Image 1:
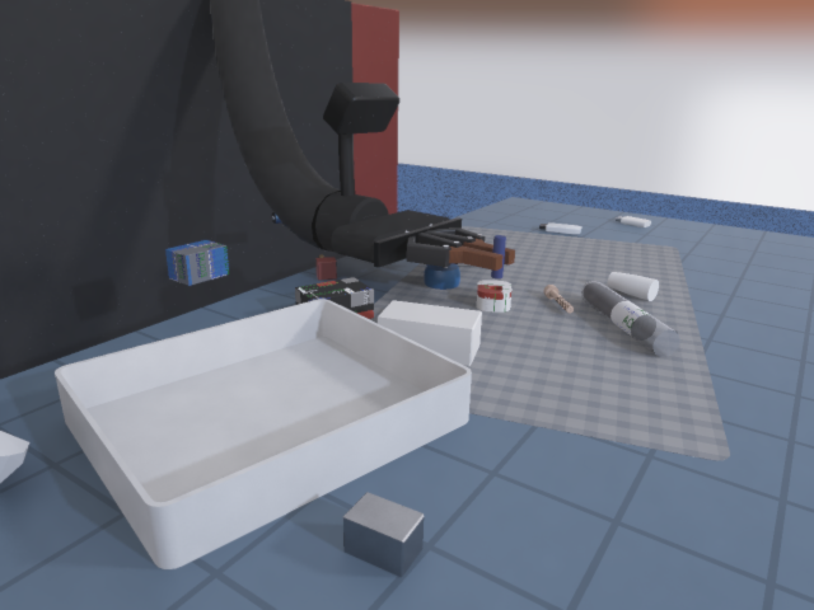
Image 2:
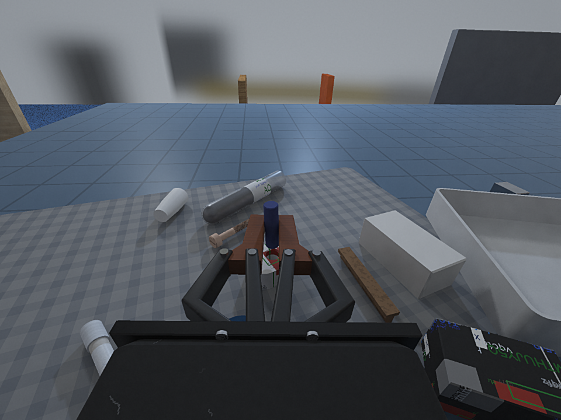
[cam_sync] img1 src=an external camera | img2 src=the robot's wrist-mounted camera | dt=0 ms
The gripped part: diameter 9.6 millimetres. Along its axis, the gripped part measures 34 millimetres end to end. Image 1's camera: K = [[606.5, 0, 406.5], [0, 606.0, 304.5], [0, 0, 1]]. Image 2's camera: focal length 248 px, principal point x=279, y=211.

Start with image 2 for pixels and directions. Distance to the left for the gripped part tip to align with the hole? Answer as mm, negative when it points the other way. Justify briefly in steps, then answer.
Tip at x=272, y=244, hole at x=272, y=254
Gap along the axis ≈ 8.9 mm
Pushed straight in, it lands at x=272, y=254
Its miss has a component of 0.0 px to the right
Scale that way ≈ 1.37 px/mm
Offset = 0.0 / 1.37 = 0.0 mm
Final answer: 0.0

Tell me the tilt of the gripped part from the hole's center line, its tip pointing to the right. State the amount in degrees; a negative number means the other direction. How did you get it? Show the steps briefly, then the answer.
Tip at x=272, y=244
30 mm back along its center line: x=271, y=209
If it were straight, that would be at x=272, y=209
The difference has a component of 1.7 px to the left
At about 1.56 px/mm, that's 1.7 / 1.56 = 1.1 mm
Its top leans asin(1.1 / 30) = 2° that way, so its tip points to the right
Final answer: +2
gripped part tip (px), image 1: x=496, y=277
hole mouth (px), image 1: x=496, y=287
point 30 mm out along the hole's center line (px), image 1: x=498, y=252
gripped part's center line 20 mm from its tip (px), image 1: x=498, y=253
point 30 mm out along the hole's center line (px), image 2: x=272, y=220
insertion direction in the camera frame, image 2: [-0.02, 0.84, 0.54]
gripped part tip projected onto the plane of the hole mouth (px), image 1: x=496, y=287

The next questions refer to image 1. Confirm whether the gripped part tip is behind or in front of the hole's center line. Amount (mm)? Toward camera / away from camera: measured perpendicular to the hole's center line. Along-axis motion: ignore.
0.0 mm
